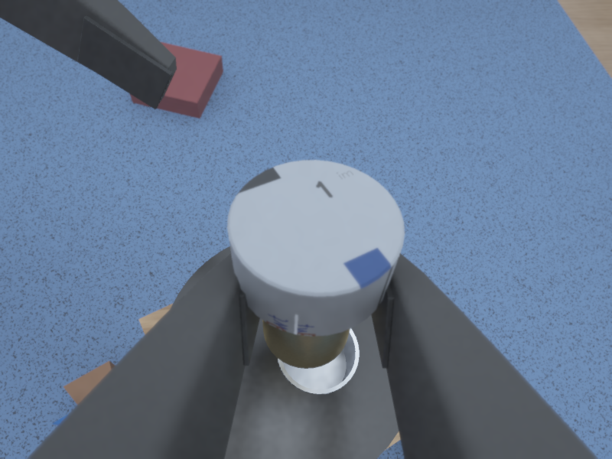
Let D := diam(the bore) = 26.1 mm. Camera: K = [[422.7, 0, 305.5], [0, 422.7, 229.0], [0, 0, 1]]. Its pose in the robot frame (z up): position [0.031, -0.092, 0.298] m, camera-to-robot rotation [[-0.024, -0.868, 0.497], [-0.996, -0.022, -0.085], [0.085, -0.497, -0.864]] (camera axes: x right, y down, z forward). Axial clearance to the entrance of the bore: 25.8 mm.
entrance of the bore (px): [318, 350]
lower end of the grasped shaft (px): [306, 326]
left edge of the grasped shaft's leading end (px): [263, 326]
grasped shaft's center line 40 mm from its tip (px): [314, 244]
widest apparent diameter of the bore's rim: 77 px
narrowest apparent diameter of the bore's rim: 74 px
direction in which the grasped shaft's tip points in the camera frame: [-0.04, 0.63, 0.78]
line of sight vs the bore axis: 15.4°
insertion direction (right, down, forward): [-0.08, 0.50, 0.86]
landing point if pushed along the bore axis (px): [299, 349]
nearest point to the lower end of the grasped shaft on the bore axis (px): [328, 328]
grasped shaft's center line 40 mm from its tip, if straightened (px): [322, 269]
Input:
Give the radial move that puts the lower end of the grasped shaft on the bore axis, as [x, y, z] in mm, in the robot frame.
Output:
[-0.4, -6.5, 0.0]
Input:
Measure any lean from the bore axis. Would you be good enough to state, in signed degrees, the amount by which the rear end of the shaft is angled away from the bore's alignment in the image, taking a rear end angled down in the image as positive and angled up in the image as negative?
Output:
-9.2°
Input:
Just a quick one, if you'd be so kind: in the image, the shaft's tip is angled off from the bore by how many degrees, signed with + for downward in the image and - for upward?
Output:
+9.2°
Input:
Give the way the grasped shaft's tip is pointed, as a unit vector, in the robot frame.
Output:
[-0.16, -0.04, -0.99]
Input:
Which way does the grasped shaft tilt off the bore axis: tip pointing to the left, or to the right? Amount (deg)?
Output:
right, 2.3°
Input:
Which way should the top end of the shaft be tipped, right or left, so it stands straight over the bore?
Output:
It should be tipped right.
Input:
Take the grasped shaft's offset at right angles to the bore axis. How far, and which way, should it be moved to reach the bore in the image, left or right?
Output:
6.5 mm right
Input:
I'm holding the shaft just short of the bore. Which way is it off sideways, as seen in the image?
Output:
Left.
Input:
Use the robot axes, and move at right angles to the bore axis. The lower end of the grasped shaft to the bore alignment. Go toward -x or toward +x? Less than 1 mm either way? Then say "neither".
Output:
neither
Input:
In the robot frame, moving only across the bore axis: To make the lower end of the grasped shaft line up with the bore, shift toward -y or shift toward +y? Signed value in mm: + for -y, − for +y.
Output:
6.5
